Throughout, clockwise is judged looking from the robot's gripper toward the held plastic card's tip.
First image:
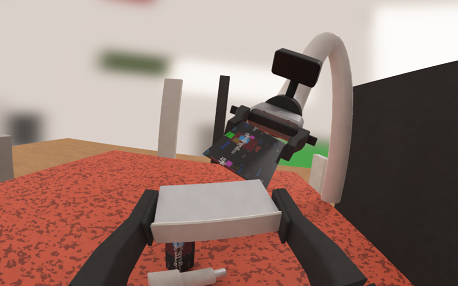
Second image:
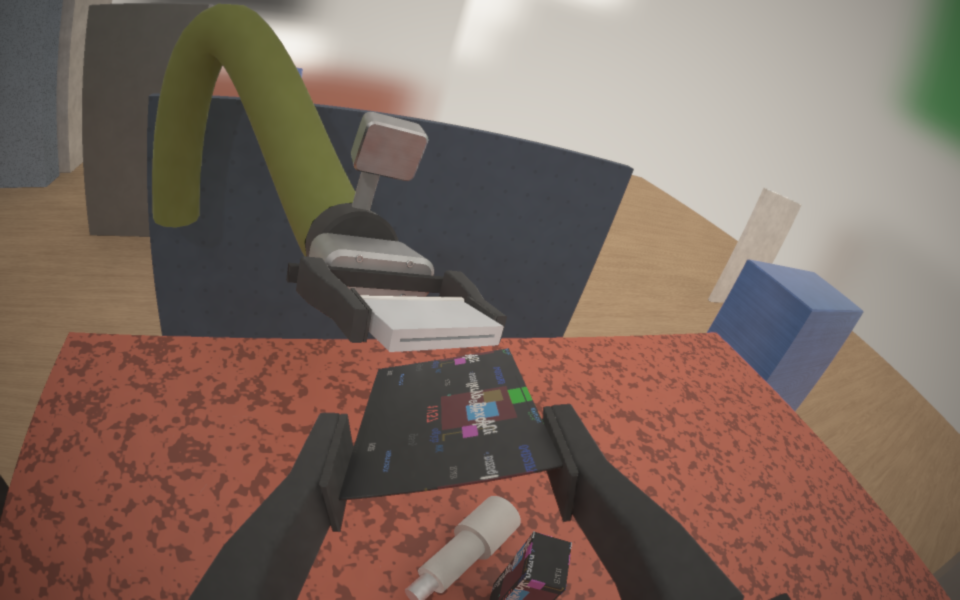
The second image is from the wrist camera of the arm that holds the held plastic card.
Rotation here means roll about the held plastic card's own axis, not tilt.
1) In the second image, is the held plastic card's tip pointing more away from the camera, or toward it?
away
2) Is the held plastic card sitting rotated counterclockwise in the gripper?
yes
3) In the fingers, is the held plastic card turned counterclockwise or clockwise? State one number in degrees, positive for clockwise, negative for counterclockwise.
-7.6
